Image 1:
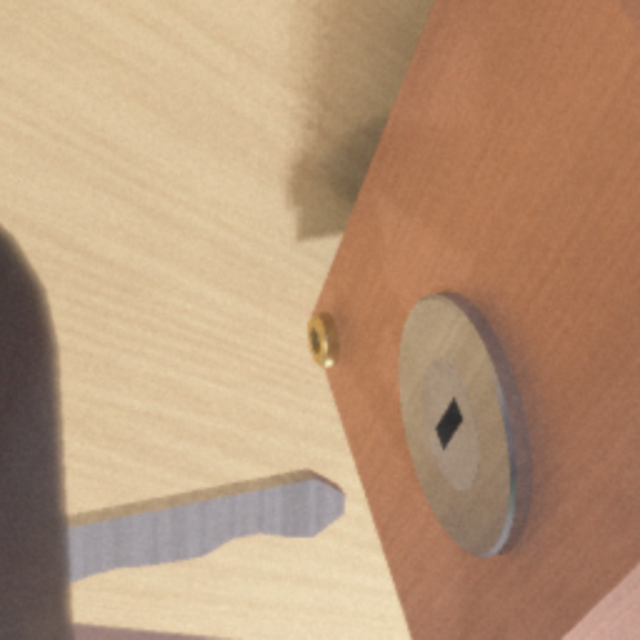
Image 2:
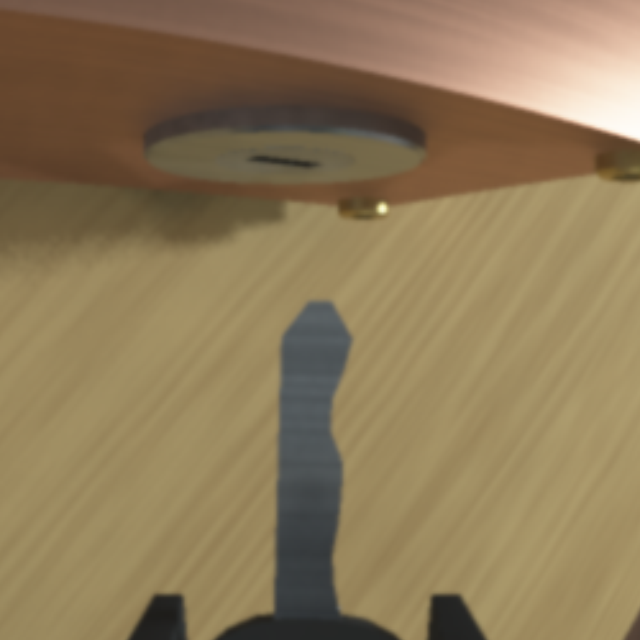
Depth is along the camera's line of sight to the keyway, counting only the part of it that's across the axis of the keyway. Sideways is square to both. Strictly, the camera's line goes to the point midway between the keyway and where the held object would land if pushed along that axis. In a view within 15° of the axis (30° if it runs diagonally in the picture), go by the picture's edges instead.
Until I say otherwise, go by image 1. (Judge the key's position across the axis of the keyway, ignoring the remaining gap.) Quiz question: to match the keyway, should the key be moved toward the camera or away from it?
Away from it

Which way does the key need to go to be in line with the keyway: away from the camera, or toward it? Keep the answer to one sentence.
It needs to go away from the camera.

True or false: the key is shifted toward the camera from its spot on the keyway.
True

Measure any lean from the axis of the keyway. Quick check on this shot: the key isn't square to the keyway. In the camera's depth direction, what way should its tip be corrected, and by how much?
Toward the camera, 2°

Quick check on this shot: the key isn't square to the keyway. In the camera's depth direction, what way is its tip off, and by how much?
Away from the camera, 2°

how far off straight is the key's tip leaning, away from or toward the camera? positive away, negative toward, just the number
+2°

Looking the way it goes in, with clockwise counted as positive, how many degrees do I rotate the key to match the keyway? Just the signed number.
+35

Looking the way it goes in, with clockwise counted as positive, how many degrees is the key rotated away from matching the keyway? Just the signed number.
-35

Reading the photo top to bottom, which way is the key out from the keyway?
Toward the bottom
